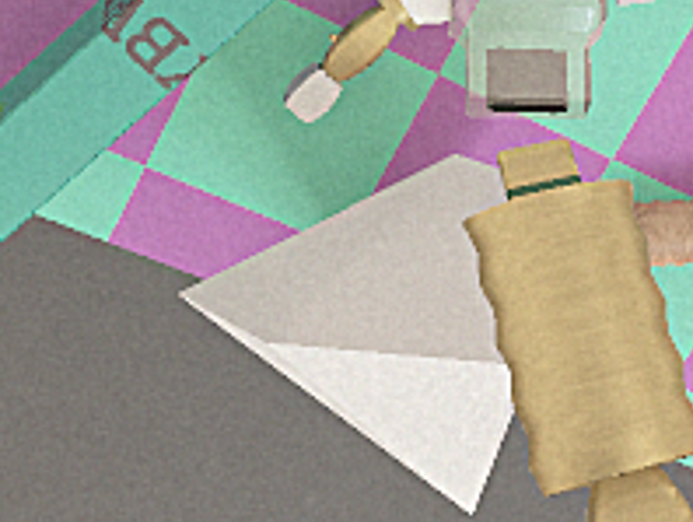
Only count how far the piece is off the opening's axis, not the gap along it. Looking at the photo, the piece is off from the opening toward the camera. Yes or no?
Yes

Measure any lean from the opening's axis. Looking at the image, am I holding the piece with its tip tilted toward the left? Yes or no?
Yes

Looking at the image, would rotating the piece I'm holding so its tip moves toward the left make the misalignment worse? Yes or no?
Yes
